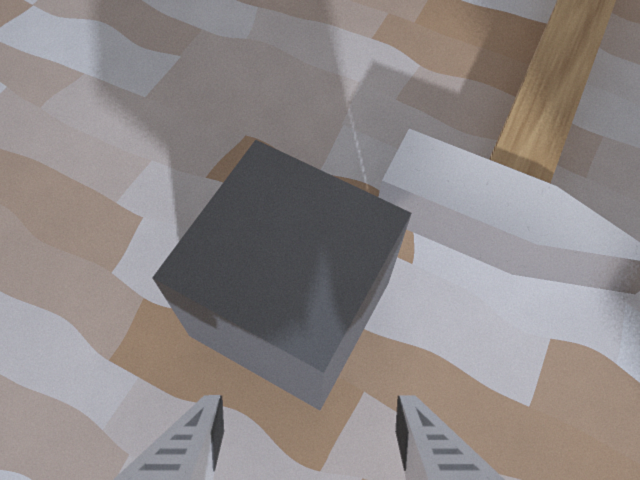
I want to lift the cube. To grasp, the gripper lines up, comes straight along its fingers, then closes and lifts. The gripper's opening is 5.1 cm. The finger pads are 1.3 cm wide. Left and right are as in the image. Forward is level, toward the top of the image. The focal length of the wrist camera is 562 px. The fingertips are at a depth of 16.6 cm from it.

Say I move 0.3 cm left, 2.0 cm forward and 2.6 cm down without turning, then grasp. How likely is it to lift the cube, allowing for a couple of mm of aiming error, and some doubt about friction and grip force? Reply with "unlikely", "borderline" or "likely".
unlikely
